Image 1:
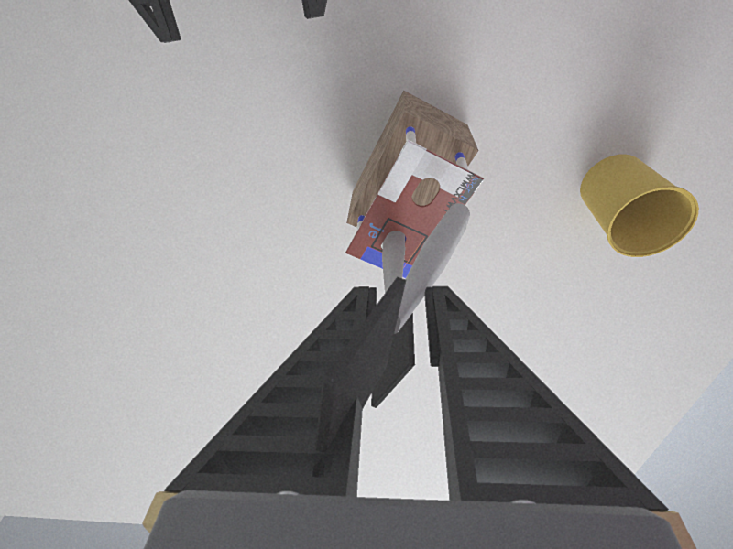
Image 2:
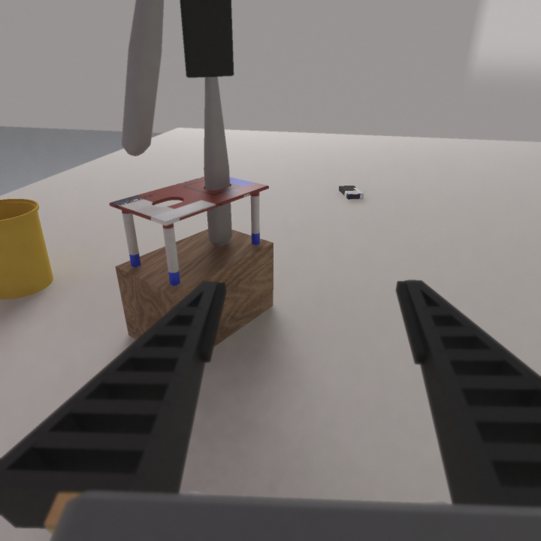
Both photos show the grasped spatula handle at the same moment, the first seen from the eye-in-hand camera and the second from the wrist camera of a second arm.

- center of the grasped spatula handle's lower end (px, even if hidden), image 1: (459, 216)
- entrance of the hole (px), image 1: (425, 192)
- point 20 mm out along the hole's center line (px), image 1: (428, 212)
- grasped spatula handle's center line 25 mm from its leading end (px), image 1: (446, 236)
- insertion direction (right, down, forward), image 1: [0.06, -0.62, 0.78]
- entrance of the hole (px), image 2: (168, 201)
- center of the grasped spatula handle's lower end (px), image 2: (135, 151)
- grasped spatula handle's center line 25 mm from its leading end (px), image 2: (140, 100)
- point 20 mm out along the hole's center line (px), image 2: (163, 160)
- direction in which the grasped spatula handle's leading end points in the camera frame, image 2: [-0.30, 0.72, 0.63]
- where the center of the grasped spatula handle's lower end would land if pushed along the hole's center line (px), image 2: (142, 199)
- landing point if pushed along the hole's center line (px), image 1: (453, 193)

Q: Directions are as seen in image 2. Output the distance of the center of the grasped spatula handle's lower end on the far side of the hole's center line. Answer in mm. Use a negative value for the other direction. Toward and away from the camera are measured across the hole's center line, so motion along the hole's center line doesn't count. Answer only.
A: 6

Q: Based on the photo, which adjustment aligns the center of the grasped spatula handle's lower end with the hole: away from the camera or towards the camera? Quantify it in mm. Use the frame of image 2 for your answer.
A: 6 mm towards

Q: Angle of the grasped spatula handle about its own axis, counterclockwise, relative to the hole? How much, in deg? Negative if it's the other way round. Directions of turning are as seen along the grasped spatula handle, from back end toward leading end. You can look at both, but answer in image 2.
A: 19

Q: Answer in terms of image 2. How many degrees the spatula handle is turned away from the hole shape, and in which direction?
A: 19° counterclockwise

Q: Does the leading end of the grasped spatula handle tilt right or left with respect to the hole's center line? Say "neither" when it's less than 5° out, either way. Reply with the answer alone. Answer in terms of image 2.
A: left

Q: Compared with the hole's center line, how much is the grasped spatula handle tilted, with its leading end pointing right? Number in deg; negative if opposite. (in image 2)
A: -12

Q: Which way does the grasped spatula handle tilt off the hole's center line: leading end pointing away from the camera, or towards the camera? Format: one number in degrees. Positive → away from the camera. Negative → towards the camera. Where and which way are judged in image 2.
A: 18

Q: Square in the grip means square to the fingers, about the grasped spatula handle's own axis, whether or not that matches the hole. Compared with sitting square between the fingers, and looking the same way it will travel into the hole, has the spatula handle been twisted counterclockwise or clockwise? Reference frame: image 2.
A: clockwise

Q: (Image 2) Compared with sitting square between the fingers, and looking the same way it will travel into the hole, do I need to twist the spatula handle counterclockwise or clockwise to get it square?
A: counterclockwise
